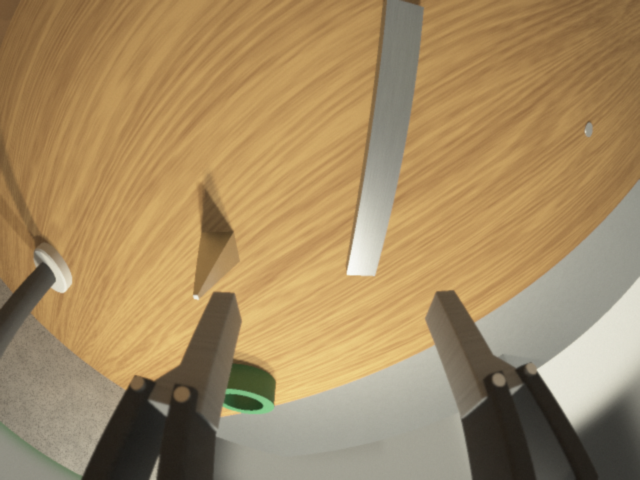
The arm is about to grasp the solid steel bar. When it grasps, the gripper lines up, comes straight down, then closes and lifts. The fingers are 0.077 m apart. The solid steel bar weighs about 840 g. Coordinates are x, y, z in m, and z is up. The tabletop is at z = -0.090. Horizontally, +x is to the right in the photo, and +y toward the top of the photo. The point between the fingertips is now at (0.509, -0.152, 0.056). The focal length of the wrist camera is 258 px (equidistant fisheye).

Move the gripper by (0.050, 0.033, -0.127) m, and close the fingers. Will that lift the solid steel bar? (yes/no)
no
